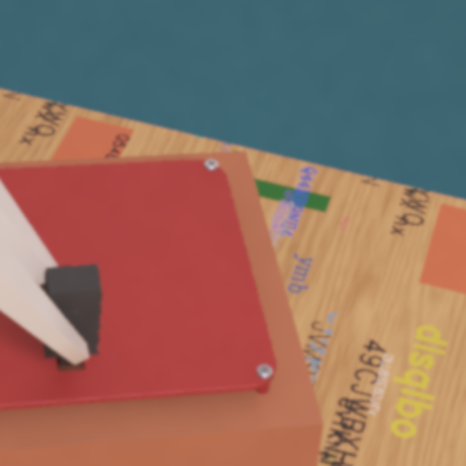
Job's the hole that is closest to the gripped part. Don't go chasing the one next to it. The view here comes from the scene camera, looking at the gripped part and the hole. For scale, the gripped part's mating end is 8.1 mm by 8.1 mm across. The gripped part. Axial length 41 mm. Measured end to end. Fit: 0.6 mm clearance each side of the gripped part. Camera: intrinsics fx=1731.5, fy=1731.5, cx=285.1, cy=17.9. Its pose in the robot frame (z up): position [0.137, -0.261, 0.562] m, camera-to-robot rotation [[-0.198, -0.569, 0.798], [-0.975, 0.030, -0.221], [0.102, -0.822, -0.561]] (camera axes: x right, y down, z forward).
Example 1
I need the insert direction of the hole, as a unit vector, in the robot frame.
[0.00, 0.00, -1.00]
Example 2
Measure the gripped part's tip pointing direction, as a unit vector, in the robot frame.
[0.12, -0.01, -0.99]
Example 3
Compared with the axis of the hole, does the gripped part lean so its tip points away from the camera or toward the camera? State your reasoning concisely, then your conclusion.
If it were straight, the gripped part would be seen about 44° from end-on
It's seen about 38° from end-on
Its tail end leans 44 - 38 = 6° toward the camera, so its tip points away from the camera
So: Away
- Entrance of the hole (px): (70, 360)
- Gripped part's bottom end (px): (69, 356)
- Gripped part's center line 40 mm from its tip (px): (73, 280)
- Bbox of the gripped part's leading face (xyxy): [57, 346, 81, 366]
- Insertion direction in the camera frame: [-0.10, 0.82, 0.56]
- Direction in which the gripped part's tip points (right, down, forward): [-0.11, 0.75, 0.65]
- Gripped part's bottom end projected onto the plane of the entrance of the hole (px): (69, 360)
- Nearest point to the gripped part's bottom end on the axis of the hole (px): (70, 356)
